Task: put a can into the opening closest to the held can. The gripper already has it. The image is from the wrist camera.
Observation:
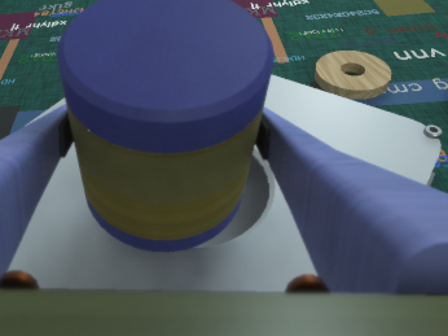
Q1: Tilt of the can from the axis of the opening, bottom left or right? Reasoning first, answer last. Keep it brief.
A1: Bottom at (163, 181)
50 mm back along its center line: (165, 81)
If it were straight, that would be at (148, 70)
The difference has a component of 15.7 px right
At about 3.36 px/mm, that's 15.7 / 3.36 = 4.7 mm
Its upper end leans asin(4.7 / 50) = 5° that way, so its bottom points left
=> left
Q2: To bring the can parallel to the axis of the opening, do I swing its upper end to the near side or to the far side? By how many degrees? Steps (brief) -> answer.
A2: If it were straight, the can would be seen about 42° from end-on
It's seen about 36° from end-on
Its upper end leans 42 - 36 = 6° to the near side, so its bottom points to the far side
=> 6 degrees to the far side
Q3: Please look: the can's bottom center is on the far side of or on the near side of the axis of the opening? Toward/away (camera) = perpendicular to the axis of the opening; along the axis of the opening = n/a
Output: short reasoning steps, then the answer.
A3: Bottom at (163, 181), opening at (194, 181)
Gap along the axis ≈ 12.0 mm
Pushed straight in, it lands at (166, 202)
Its miss has a component of 18.1 px to the near side
Scale that way ≈ 1.94 px/mm
Offset = 18.1 / 1.94 = 9.3 mm
=> near side
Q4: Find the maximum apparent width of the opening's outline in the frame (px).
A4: 148
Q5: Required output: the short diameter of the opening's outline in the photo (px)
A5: 113
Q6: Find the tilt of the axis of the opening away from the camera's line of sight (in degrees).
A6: 42
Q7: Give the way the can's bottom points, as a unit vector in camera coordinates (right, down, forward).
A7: [-0.01, 0.70, 0.72]
